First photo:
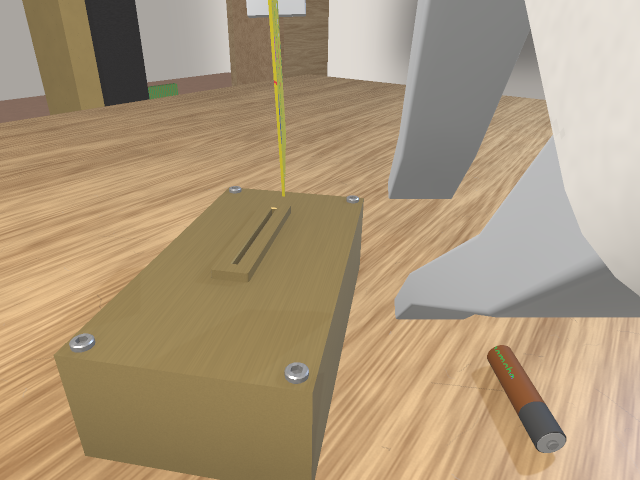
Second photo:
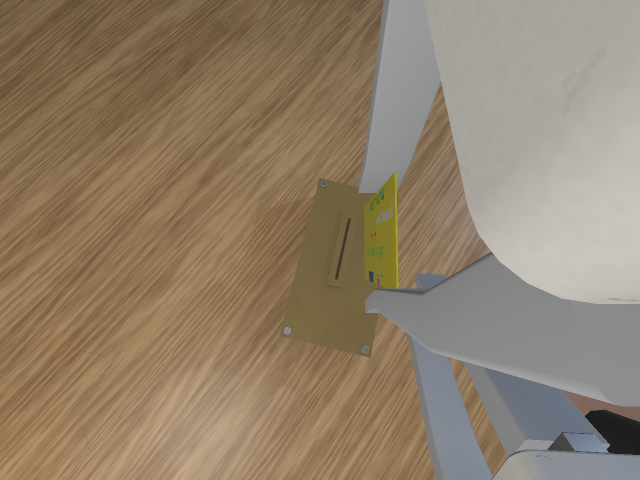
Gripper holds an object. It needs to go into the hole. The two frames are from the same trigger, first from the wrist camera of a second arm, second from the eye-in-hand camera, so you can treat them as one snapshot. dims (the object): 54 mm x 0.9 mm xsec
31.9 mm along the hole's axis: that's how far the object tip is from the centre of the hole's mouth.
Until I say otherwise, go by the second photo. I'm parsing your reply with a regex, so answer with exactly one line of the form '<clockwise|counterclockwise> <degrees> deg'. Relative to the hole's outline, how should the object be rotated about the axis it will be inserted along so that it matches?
clockwise 13 deg
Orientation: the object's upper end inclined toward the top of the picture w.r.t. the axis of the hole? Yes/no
no
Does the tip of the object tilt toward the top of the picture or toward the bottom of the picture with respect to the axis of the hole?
up
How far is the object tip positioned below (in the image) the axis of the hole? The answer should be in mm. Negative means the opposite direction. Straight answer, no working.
2.6
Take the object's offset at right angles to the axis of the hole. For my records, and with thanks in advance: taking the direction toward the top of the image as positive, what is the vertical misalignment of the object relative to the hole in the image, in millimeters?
-2.6 mm
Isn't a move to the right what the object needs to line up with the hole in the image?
No
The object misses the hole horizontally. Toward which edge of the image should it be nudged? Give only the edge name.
left
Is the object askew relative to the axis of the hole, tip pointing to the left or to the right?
right
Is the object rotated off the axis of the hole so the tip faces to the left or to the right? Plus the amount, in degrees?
2° right
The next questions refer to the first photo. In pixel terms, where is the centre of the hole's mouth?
(256, 232)
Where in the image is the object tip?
(284, 161)
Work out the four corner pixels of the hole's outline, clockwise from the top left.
(271, 208), (275, 208), (237, 263), (232, 262)
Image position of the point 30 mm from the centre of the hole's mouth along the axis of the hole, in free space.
(253, 164)
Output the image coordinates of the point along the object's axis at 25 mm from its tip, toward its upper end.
(280, 98)
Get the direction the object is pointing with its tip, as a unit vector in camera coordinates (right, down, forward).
[0.01, 0.80, 0.59]
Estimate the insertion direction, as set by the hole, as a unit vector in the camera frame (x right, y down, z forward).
[-0.02, 0.89, 0.45]
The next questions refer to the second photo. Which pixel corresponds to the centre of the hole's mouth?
(343, 247)
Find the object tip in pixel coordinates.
(365, 242)
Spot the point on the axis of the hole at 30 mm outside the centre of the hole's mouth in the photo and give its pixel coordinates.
(348, 239)
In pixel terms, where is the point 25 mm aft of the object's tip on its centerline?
(371, 240)
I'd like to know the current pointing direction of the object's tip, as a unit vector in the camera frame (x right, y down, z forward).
[0.00, 0.07, 1.00]
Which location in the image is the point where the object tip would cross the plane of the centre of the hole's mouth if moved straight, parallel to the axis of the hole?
(357, 250)
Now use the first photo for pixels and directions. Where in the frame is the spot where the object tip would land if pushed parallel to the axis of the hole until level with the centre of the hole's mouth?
(285, 234)
